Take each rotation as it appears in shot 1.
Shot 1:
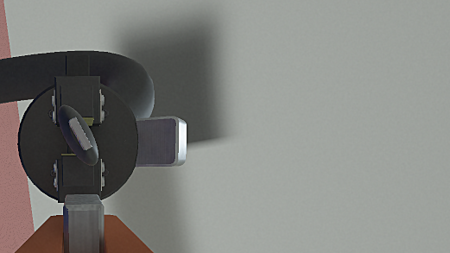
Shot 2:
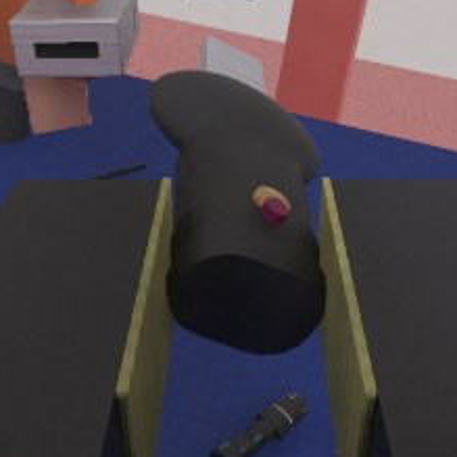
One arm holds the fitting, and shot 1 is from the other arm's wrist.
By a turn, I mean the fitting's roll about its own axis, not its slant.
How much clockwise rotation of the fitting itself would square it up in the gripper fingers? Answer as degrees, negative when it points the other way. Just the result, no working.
29
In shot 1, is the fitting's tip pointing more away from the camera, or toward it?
Toward
